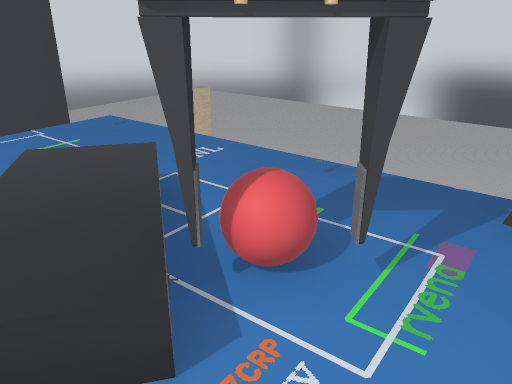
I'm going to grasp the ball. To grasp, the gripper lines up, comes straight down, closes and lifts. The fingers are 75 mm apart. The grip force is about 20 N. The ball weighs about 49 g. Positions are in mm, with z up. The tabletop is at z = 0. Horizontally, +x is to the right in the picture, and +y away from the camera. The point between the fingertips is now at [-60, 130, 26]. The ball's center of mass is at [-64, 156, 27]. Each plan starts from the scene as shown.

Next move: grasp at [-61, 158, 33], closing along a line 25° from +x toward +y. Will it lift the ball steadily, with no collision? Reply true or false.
true

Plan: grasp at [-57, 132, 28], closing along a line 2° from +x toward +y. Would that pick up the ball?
No

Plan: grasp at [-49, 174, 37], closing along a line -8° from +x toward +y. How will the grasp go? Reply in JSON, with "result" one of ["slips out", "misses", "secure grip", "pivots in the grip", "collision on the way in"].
{"result": "slips out"}

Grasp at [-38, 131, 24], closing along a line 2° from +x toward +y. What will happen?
A finger hits the ball on the way in.

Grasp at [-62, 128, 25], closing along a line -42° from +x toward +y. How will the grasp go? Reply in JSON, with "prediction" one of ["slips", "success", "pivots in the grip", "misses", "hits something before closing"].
{"prediction": "hits something before closing"}

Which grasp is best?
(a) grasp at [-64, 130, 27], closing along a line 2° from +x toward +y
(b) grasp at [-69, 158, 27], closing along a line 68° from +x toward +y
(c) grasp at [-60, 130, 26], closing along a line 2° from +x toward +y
(b)

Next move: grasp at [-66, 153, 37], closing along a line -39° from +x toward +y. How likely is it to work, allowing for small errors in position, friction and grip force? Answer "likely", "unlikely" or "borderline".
borderline
